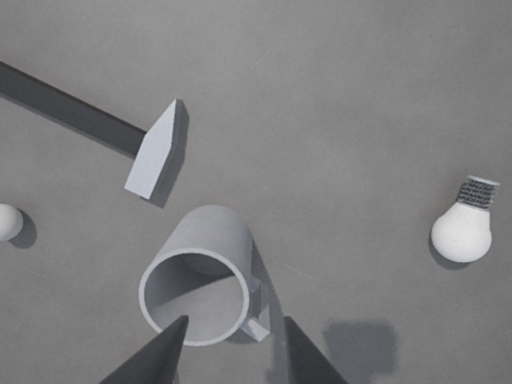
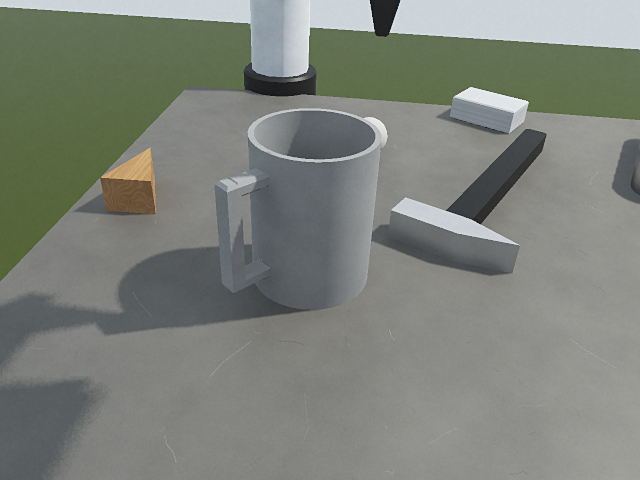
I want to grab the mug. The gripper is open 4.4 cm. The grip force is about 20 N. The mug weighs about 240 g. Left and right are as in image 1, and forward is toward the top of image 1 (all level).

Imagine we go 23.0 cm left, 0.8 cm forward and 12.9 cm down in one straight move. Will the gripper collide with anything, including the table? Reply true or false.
false
